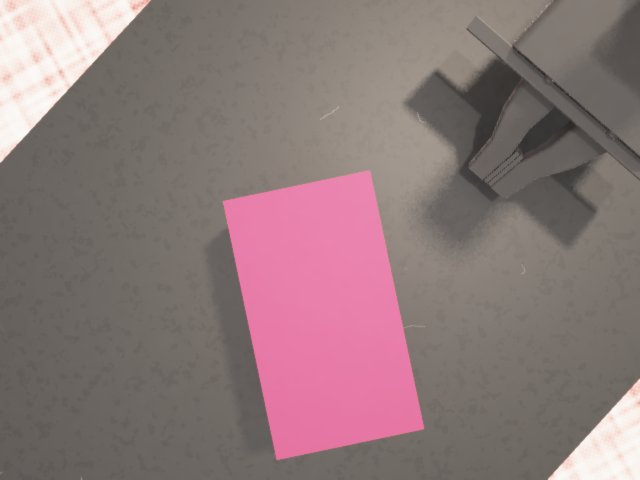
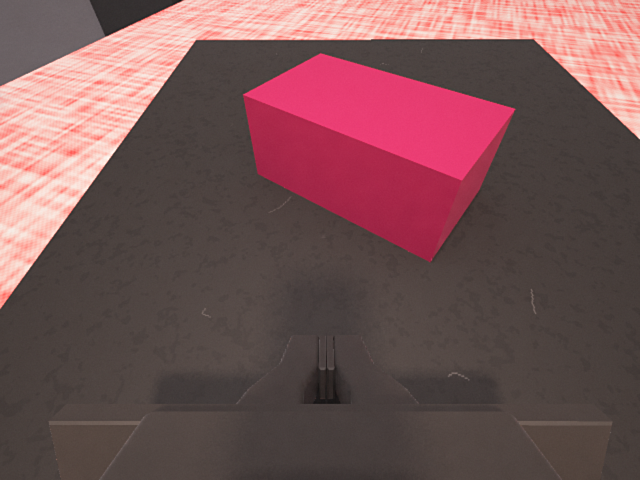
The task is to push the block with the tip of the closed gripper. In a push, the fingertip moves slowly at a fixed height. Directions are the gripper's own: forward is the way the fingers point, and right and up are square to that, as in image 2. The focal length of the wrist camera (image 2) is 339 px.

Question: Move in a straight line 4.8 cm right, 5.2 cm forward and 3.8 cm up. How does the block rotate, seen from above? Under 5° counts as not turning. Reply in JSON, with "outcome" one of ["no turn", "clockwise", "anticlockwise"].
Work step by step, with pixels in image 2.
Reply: The push goes from (326, 348) to (427, 216).
In image 2, it goes mostly up.
The center of mass is at (369, 145). Projected to the push's height, it's at (366, 167).
The push's line passes right of the center of mass.
Pushing up, right of the center of mass, turns it counterclockwise.
Answer: {"outcome": "anticlockwise"}
